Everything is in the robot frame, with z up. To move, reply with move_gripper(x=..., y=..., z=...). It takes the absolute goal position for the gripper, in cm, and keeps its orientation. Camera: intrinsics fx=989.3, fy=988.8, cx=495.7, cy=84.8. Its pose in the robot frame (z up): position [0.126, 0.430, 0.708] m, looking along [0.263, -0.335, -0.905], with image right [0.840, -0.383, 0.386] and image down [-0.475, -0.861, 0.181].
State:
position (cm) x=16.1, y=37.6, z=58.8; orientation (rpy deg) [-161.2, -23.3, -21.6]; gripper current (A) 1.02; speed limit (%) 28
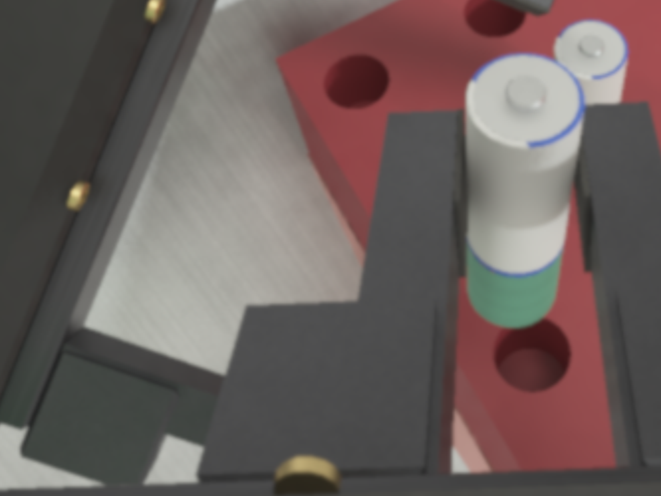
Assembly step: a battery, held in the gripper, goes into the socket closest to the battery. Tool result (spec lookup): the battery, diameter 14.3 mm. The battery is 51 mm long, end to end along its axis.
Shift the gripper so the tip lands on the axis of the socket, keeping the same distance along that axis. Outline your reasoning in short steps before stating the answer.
Now at x=16.1, y=37.6, z=58.8
Move by x=0.4, y=-0.1, z=0.1
x: 16.1 + 0.4 = 16.5
y: 37.6 - 0.1 = 37.5
z: 58.8 + 0.1 = 58.9
So: move_gripper(x=16.5, y=37.5, z=58.9)

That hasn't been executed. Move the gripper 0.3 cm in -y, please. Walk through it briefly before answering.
Now at x=16.1, y=37.6, z=58.8
Move by x=0.0, y=-0.3, z=0.0
x: 16.1 + 0.0 = 16.1
y: 37.6 - 0.3 = 37.3
z: 58.8 + 0.0 = 58.8
So: move_gripper(x=16.1, y=37.3, z=58.8)

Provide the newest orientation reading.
[-161.2, -23.3, -21.6]
